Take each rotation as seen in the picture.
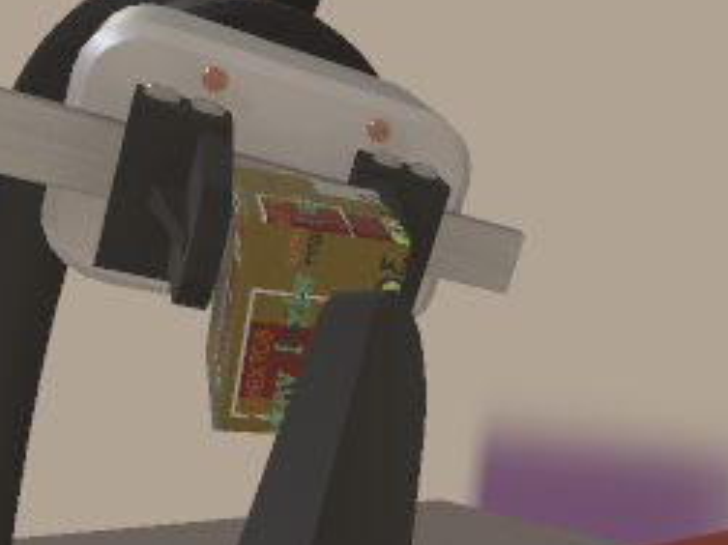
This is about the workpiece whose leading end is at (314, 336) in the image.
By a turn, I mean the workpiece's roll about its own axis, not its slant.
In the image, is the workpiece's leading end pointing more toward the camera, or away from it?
toward

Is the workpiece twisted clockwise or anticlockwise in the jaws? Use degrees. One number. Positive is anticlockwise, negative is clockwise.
5
